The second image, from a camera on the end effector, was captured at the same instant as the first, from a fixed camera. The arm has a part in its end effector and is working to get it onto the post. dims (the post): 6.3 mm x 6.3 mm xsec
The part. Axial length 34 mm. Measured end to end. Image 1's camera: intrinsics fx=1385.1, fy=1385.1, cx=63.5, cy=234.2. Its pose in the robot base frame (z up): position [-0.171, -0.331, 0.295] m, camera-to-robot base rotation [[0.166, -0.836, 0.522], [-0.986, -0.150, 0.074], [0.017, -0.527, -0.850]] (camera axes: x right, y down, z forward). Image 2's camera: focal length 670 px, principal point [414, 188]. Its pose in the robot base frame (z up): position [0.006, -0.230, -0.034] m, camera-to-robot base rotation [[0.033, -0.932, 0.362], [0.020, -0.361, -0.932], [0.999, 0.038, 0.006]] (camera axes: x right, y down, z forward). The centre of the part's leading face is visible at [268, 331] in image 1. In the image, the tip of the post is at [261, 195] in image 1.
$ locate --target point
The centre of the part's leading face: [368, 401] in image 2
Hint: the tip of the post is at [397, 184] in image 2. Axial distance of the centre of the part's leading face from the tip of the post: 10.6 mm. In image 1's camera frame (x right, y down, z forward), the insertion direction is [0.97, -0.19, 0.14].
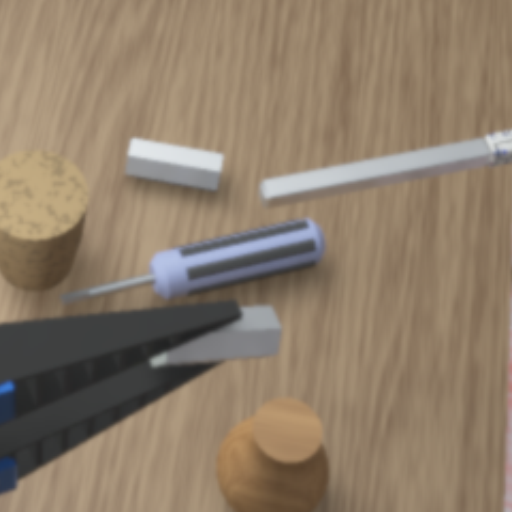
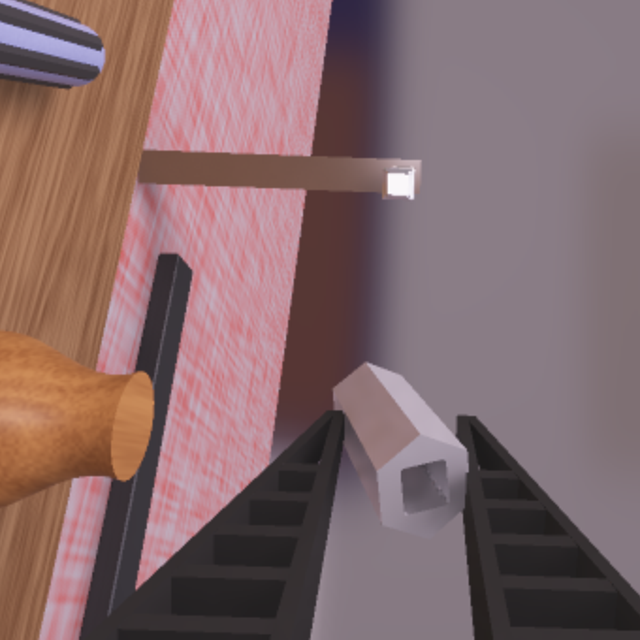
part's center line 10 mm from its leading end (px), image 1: [236, 334]
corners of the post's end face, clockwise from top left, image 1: [259, 182], [265, 197], [262, 207], [257, 193]
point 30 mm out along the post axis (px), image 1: [160, 214]
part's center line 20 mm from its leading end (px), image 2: [397, 445]
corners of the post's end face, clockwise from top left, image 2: [385, 171], [411, 172], [410, 197], [384, 196]
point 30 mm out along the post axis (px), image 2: [394, 189]
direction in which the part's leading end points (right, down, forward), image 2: [-0.30, -0.05, 0.95]
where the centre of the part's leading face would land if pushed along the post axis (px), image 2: [372, 383]
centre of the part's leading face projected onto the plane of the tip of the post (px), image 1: [304, 324]

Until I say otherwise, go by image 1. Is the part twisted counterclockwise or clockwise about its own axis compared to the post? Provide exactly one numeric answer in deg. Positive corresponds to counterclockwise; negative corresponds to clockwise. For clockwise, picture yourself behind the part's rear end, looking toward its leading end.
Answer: +8

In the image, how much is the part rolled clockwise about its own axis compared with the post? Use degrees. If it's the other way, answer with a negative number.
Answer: -8

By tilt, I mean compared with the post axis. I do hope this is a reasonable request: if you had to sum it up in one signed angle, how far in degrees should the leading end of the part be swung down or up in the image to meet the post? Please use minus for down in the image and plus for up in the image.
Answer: +8°

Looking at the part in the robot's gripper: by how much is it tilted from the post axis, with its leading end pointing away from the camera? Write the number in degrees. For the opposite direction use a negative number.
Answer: +15

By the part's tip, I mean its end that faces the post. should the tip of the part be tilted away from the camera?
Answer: no

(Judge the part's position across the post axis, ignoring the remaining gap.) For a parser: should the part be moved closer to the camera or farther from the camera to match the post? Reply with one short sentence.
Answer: It should be moved farther from the camera.

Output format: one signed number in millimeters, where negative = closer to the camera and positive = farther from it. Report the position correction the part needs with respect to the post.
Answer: 16.0

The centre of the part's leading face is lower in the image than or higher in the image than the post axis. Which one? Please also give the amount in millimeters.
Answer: 37.8 mm lower

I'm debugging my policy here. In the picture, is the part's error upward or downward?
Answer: Downward

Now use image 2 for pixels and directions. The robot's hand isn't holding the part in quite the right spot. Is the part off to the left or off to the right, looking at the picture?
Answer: It's off to the left.

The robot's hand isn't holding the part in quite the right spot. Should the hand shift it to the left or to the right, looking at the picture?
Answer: It should shift it to the right.
